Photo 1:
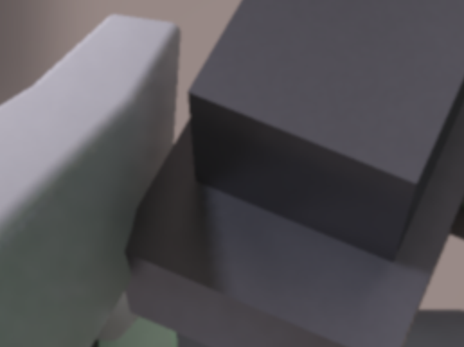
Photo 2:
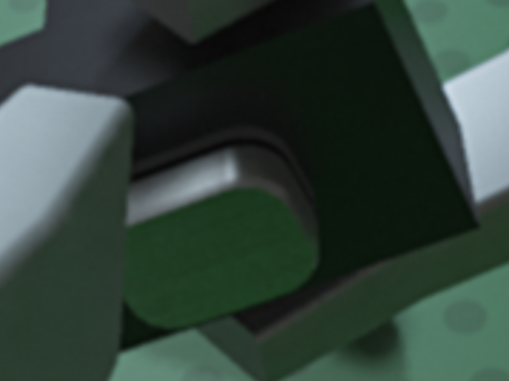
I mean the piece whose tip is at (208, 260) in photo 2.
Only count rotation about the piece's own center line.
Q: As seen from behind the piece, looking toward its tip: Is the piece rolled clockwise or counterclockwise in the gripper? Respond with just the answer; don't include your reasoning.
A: Clockwise
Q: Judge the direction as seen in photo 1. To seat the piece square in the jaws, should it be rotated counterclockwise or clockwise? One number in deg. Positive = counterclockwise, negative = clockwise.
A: 16
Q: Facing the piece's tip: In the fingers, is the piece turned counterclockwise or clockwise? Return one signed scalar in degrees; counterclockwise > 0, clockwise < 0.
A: 16
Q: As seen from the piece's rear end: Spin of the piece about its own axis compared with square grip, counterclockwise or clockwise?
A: Clockwise
